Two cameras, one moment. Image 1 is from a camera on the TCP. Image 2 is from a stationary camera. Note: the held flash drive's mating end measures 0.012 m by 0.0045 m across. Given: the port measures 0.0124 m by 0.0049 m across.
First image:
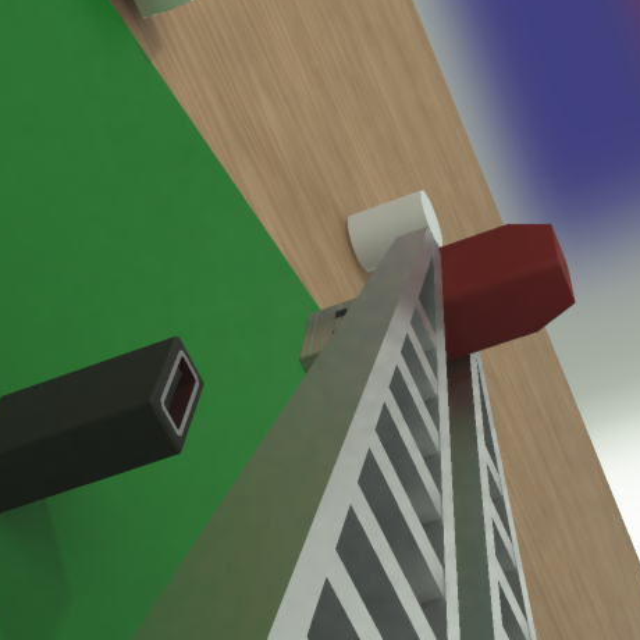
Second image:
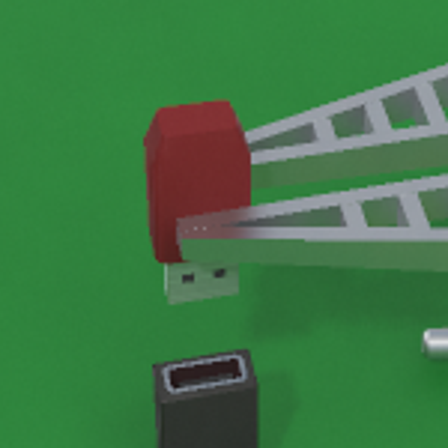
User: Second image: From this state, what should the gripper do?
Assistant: It's lined up and straight, so guide it straight in.
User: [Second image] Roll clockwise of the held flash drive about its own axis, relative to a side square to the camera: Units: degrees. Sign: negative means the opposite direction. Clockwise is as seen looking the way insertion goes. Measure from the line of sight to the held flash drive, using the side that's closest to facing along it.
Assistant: -8
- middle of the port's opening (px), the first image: (180, 391)
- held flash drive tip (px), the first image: (309, 348)
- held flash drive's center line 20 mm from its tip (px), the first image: (439, 304)
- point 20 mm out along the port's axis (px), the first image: (306, 349)
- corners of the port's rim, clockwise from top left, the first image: (182, 354), (196, 380), (178, 431), (163, 403)
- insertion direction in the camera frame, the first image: [-0.93, 0.34, 0.13]
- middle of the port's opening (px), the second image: (205, 373)
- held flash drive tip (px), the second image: (202, 291)
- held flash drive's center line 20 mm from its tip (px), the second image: (199, 204)
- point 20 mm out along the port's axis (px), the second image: (202, 292)
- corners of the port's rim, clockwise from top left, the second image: (167, 369), (237, 357), (242, 377), (171, 389)
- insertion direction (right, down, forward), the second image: [-0.11, 0.79, 0.60]
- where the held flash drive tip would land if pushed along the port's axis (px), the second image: (204, 373)
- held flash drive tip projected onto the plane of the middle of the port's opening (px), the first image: (180, 391)
